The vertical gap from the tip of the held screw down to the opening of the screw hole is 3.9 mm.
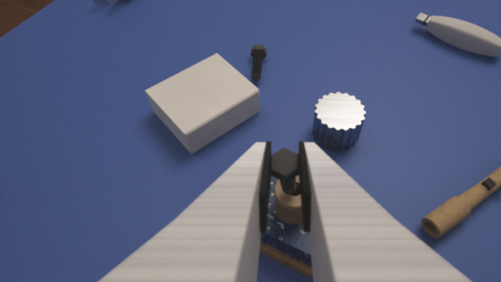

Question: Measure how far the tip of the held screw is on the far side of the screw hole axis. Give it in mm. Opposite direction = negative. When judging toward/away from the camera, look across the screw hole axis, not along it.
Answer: -2
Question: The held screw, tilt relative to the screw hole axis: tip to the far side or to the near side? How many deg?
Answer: 12 degrees to the far side
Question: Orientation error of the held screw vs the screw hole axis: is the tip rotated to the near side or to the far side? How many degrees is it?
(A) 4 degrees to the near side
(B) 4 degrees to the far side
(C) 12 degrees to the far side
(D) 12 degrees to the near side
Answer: C
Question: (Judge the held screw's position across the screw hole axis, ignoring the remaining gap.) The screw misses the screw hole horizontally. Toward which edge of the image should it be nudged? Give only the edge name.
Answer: right
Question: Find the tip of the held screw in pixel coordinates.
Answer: (289, 187)
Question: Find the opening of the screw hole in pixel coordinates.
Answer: (294, 188)
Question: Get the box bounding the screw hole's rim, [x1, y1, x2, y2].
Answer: [286, 181, 303, 196]
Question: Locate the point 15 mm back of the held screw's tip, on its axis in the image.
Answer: (286, 174)
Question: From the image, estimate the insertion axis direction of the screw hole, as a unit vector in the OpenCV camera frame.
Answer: [-0.02, 0.57, 0.82]
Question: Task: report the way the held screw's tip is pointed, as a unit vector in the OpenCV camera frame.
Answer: [0.07, 0.39, 0.92]
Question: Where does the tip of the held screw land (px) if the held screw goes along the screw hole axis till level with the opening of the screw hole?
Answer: (289, 192)
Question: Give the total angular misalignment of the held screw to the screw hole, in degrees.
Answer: 13
